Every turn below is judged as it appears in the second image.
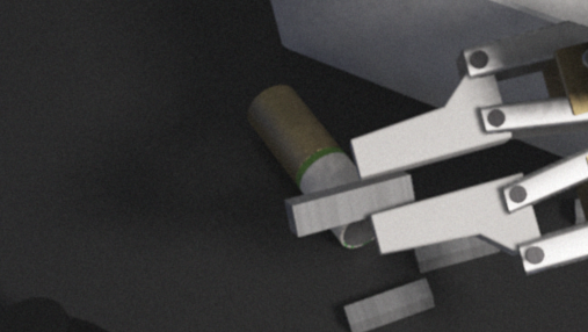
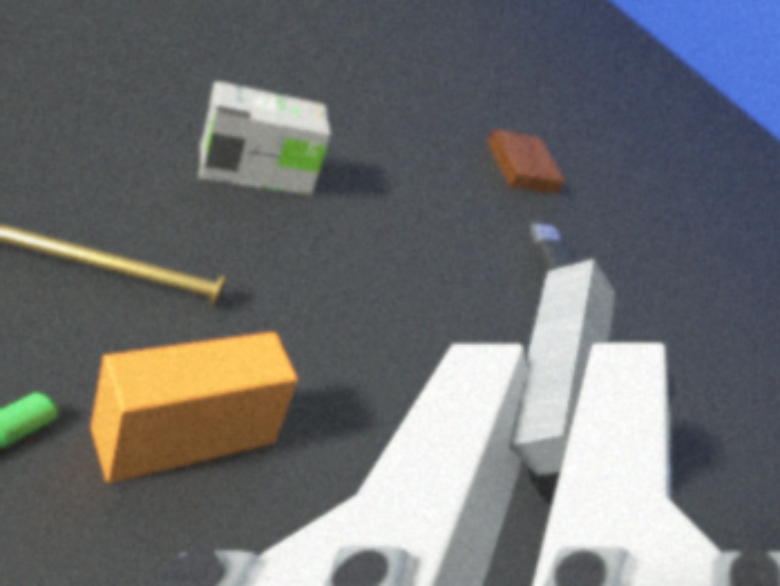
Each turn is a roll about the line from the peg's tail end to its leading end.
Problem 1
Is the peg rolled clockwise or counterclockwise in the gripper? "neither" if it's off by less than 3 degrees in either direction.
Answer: Counterclockwise

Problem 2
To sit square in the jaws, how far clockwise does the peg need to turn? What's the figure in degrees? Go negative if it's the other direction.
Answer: 19
